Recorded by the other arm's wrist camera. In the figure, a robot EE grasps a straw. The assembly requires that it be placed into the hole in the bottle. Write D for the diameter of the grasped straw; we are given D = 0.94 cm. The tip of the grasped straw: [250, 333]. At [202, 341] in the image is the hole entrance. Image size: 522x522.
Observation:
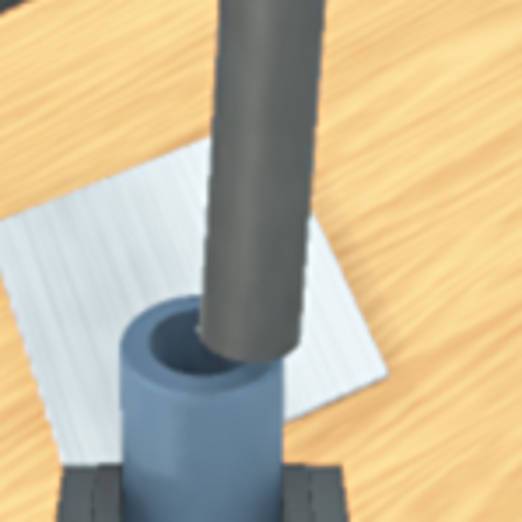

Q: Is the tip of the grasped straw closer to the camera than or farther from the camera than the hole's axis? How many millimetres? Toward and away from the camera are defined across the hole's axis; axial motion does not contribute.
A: Closer, 3 mm
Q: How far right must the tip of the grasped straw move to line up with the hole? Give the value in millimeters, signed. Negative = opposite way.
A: -4
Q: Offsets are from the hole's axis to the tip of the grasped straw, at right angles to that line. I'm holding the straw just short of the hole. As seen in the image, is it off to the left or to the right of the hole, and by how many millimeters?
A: To the right, 4 mm
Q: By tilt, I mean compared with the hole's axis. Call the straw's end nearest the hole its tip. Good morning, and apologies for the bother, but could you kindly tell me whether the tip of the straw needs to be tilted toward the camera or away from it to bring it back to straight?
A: Away
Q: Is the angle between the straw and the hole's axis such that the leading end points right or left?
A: Left
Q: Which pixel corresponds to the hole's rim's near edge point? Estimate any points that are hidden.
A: [201, 376]
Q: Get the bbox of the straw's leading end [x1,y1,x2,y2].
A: [199, 305, 301, 362]
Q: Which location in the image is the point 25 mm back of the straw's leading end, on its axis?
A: [267, 70]
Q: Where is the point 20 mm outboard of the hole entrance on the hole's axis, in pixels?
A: [202, 148]
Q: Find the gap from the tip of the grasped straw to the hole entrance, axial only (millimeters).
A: 3 mm
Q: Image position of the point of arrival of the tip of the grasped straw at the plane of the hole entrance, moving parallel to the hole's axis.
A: [249, 364]
